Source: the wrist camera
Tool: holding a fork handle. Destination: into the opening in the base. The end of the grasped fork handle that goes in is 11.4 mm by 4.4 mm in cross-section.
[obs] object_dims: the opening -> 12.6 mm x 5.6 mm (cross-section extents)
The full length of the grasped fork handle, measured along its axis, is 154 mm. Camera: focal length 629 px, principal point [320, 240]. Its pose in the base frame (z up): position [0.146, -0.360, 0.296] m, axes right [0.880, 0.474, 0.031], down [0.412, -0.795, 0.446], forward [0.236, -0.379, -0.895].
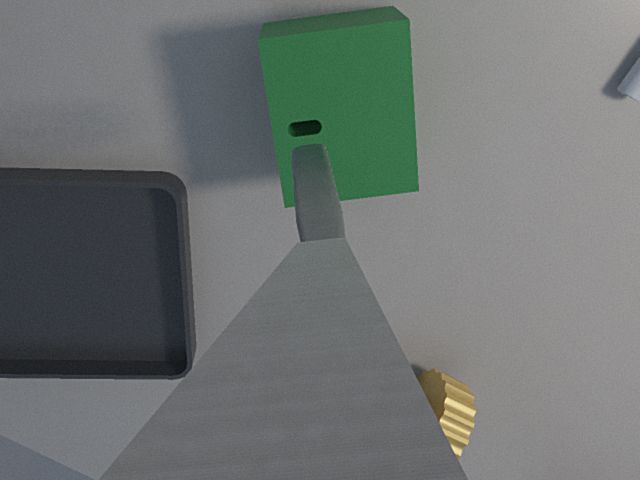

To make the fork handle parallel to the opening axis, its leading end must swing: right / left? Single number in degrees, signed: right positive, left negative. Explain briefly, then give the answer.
Leading end at [308, 148]
50 mm back along its center line: [317, 206]
If it were straight, that would be at [311, 211]
The difference has a component of 6.6 px right
At about 3.97 px/mm, that's 6.6 / 3.97 = 1.7 mm
Its back end leans asin(1.7 / 50) = 2° that way, so its leading end points left
Answer: 2
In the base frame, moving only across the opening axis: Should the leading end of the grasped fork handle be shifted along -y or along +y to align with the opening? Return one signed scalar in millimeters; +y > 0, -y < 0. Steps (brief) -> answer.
Move right ≈ -0.9 mm, along [0.87, 0.50, 0.00]
Move to the far side ≈ 1.9 mm, along [0.50, -0.87, 0.00]
y: -0.9 × 0.5 + 1.9 × -0.87 = -2.1 mm
Answer: -2.1
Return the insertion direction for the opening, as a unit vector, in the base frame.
[0.00, 0.00, -1.00]
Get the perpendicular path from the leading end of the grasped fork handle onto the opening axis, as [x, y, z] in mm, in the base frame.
[0.1, -2.1, 0.0]
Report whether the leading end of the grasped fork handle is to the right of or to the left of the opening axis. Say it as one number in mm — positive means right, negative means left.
0.9
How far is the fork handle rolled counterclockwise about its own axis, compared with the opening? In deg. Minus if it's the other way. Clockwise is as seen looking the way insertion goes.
0
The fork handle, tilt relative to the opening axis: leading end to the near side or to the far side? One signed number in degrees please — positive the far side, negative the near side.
1
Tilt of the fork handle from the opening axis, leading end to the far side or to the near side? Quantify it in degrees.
1° to the far side
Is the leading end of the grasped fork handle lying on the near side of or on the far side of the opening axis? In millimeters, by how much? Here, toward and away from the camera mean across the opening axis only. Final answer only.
1.9 mm to the near side
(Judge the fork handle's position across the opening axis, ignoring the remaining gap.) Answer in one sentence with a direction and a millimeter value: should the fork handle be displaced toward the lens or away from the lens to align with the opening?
It should be displaced 1.9 mm away from the lens.
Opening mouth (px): [304, 128]
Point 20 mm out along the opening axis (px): [305, 145]
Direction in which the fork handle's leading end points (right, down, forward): [-0.06, -0.42, 0.90]
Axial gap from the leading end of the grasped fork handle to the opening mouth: 29.3 mm
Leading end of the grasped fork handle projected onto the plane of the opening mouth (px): [307, 123]
